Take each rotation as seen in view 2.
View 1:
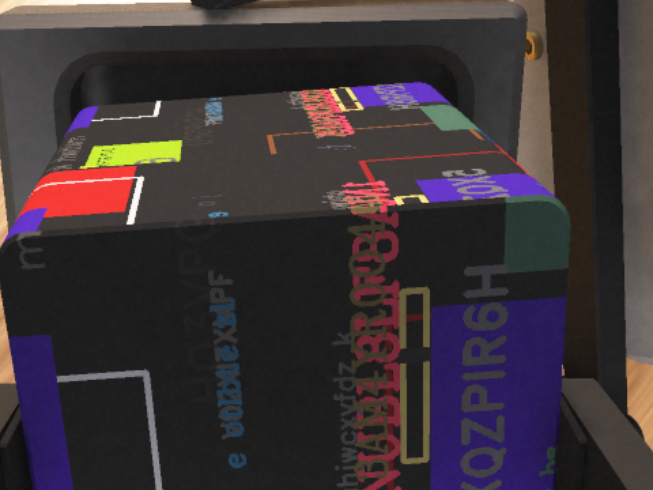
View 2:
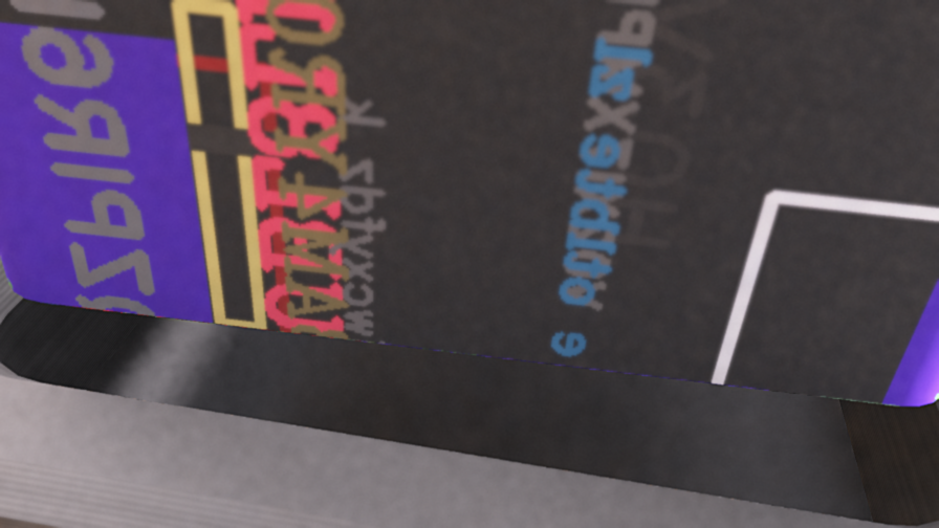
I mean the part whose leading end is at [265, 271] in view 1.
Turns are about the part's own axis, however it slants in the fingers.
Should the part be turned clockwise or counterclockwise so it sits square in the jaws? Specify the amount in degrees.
3 degrees clockwise

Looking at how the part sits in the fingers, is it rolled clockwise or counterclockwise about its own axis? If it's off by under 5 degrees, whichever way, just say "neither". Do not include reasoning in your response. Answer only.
neither
